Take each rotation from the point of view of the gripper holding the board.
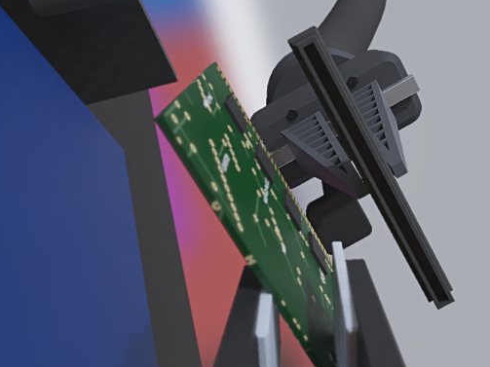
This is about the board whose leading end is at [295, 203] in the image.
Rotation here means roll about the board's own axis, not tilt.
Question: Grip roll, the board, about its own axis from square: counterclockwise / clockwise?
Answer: counterclockwise
